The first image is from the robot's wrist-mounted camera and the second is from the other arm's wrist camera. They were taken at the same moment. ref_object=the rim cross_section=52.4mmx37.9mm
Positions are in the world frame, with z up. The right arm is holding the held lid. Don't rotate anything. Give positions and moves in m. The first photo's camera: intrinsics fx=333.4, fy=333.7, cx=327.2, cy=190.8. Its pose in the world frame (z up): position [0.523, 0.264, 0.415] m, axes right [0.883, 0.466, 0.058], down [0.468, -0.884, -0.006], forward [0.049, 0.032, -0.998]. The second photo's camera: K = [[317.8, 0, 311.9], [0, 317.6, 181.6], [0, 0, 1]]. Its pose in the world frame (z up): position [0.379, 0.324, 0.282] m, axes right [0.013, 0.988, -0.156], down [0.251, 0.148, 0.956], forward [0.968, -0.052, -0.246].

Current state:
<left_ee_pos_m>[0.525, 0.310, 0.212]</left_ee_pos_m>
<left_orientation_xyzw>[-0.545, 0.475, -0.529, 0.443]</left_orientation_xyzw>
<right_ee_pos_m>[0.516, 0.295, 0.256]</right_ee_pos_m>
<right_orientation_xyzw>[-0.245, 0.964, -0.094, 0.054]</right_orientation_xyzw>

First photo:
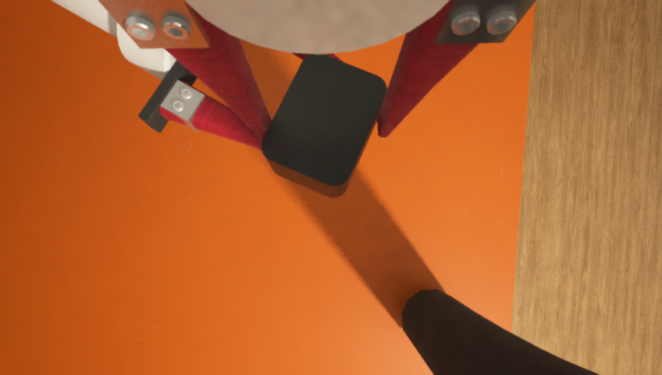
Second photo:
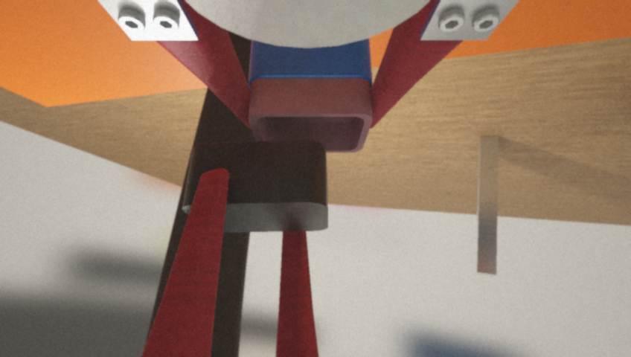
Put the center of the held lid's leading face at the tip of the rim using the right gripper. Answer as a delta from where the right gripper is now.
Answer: [-0.002, 0.019, -0.016]
